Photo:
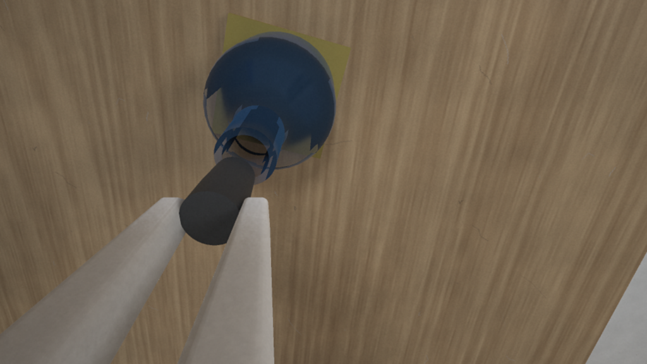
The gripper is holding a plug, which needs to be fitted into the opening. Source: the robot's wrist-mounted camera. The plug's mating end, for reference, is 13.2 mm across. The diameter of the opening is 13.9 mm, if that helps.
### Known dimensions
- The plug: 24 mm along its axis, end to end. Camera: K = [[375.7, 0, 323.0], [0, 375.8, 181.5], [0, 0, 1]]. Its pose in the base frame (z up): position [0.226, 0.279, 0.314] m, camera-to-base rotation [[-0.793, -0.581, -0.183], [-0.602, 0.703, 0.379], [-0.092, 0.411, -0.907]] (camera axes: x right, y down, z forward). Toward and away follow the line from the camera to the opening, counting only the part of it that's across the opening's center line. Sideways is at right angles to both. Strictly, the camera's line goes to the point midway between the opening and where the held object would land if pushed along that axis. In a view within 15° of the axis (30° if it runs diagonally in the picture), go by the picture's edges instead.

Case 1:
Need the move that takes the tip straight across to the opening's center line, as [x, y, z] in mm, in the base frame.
[0.1, -3.2, -0.1]
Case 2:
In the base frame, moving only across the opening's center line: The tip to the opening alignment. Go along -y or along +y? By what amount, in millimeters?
-y, 3.2 mm
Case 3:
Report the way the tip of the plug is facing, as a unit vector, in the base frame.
[0.07, 0.04, -1.00]
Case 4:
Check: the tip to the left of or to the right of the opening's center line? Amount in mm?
Left, 0.4 mm
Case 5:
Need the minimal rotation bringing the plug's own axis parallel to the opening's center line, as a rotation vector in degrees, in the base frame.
[0, -1, 0]
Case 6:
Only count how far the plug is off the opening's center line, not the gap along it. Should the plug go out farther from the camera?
No
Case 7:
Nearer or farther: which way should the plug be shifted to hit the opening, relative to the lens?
Nearer
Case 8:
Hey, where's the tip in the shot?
[234, 175]
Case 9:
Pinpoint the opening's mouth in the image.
[245, 157]
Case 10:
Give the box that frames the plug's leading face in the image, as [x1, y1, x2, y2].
[214, 156, 255, 194]
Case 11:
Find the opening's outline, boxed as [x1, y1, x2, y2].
[221, 135, 268, 178]
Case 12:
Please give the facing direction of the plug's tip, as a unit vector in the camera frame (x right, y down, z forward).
[0.01, -0.42, 0.91]
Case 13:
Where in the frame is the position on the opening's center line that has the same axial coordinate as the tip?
[240, 167]
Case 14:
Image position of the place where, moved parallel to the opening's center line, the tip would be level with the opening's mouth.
[239, 165]
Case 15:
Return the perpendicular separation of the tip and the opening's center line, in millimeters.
3.2 mm
